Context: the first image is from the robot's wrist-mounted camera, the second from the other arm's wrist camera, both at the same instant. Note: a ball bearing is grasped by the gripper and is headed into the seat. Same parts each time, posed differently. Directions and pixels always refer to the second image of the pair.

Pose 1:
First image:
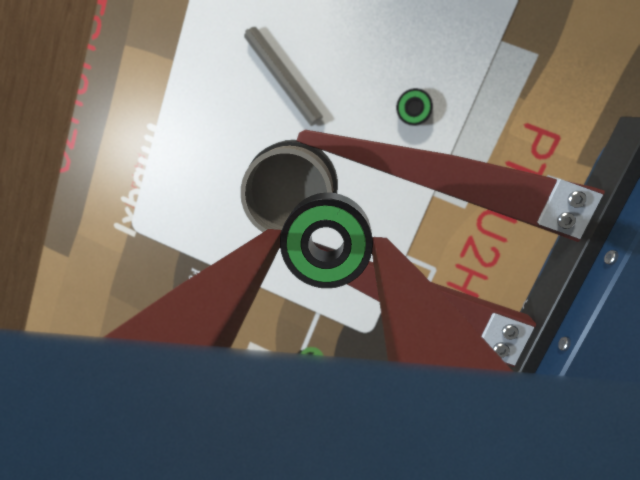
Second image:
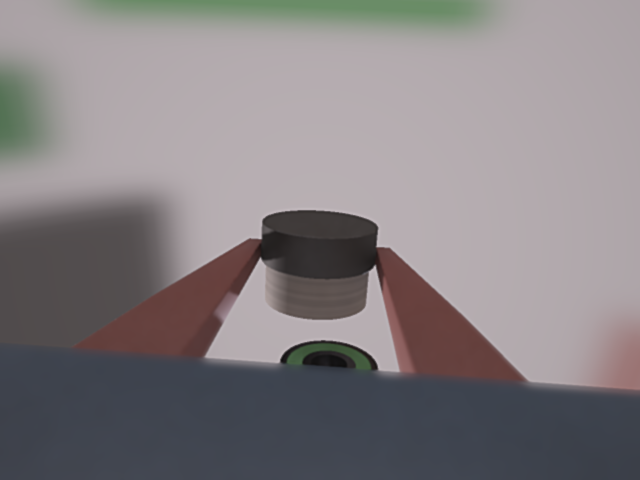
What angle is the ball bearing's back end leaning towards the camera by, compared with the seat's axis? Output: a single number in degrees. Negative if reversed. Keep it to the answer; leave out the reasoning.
-0.8
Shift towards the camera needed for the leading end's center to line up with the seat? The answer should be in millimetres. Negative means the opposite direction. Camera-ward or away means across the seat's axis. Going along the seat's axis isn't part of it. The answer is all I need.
-17.5
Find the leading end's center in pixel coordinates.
[329, 363]
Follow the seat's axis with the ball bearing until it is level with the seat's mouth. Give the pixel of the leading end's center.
[331, 324]

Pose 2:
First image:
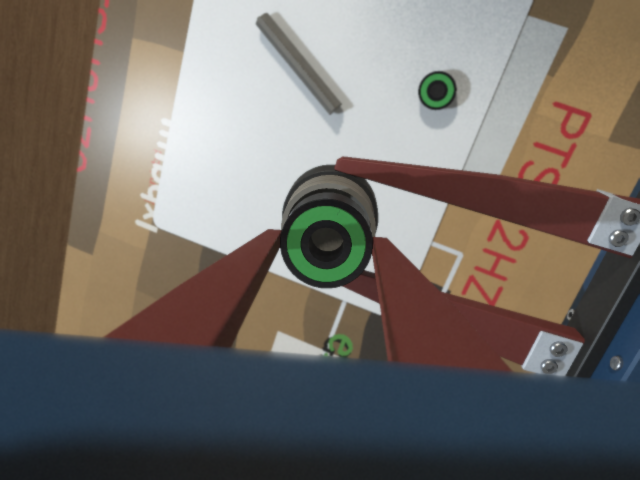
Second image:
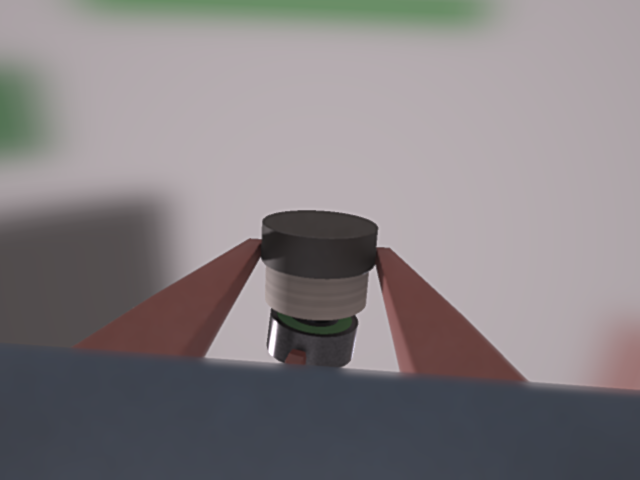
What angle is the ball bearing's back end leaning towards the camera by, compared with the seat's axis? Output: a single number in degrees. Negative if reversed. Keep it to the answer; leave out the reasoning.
-1.1
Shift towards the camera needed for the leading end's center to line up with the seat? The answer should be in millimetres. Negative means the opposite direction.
-0.2
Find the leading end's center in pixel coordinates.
[314, 315]
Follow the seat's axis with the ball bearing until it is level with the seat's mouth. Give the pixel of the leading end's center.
[315, 298]

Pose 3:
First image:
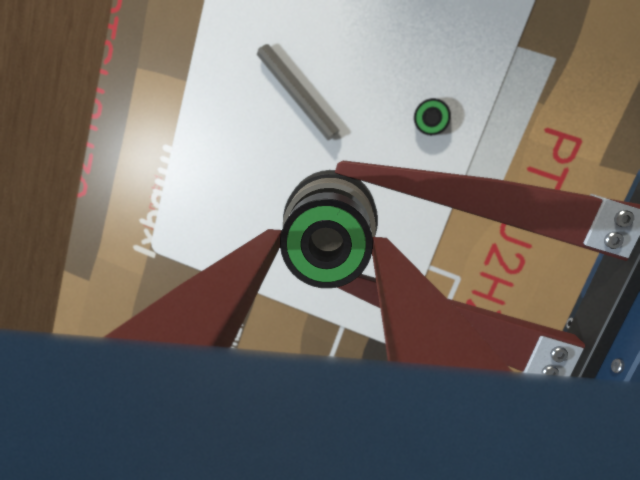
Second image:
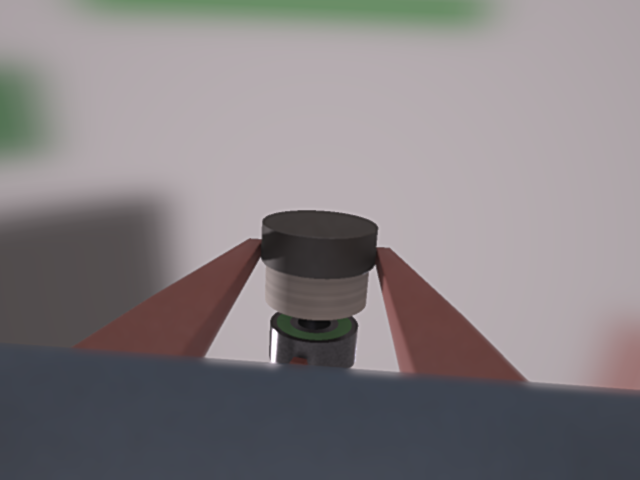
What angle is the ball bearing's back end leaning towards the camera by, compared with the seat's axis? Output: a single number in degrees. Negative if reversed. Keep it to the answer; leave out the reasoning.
0.0
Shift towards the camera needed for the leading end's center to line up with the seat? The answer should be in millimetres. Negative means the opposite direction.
0.0
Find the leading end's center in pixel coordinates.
[314, 322]
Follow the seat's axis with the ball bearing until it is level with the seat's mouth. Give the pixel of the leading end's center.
[315, 298]

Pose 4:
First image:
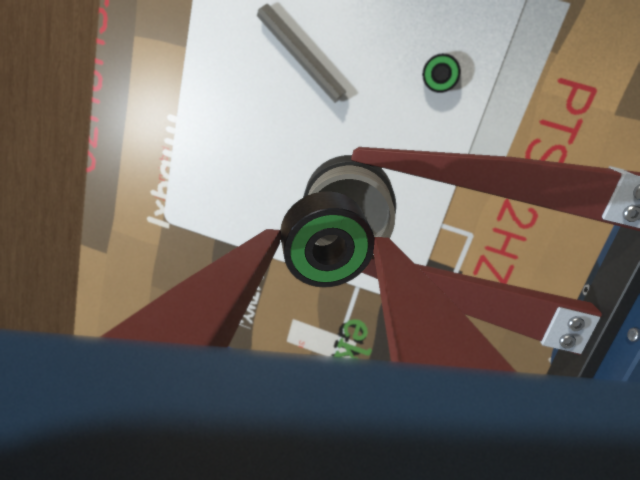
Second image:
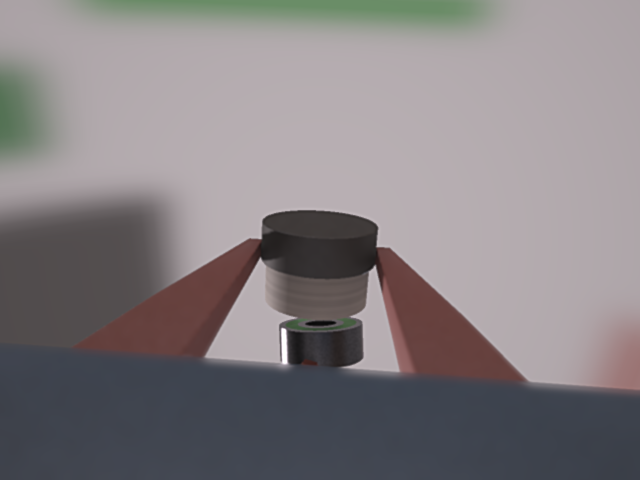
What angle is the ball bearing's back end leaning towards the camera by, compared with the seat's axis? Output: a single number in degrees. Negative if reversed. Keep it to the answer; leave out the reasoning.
14.2
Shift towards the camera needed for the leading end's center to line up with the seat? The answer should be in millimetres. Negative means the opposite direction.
7.7
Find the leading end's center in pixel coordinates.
[320, 323]
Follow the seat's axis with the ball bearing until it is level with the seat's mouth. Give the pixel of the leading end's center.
[323, 289]
